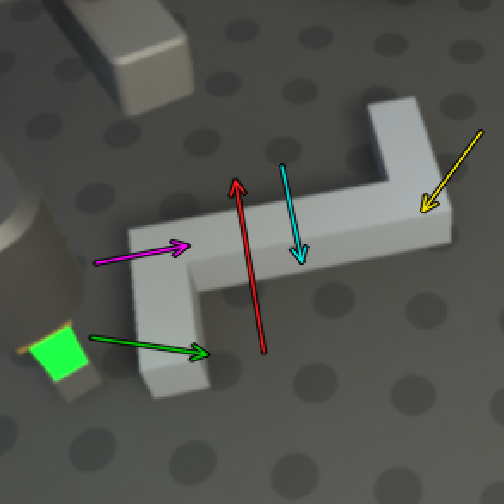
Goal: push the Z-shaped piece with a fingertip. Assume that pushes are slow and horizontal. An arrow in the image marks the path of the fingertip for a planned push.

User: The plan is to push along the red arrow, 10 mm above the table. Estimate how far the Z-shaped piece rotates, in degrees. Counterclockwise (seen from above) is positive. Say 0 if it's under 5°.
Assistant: -37
